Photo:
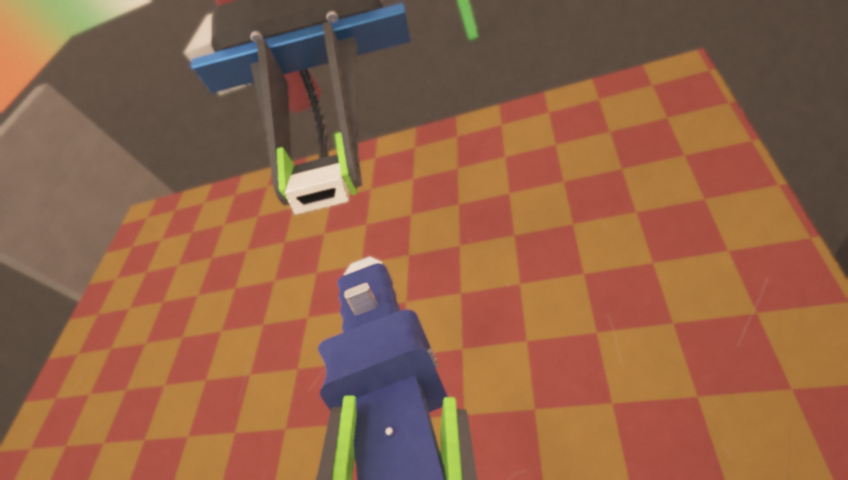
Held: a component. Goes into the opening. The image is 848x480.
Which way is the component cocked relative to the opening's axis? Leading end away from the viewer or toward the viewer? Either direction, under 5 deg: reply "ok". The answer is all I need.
ok

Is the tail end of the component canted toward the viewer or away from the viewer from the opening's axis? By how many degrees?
Toward, 3 deg

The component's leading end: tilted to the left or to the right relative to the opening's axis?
Left

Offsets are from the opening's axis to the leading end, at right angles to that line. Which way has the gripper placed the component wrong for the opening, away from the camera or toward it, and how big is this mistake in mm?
Away from the camera, 10.8 mm.

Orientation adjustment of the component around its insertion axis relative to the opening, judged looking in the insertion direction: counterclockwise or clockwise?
clockwise
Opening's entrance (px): [317, 196]
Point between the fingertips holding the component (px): [399, 415]
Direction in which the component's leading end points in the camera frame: [-0.22, -0.51, 0.83]
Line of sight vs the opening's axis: 28 deg
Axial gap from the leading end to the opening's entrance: 22.7 mm
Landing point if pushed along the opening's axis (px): [362, 227]
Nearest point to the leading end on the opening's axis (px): [310, 230]
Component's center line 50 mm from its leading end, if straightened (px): [359, 380]
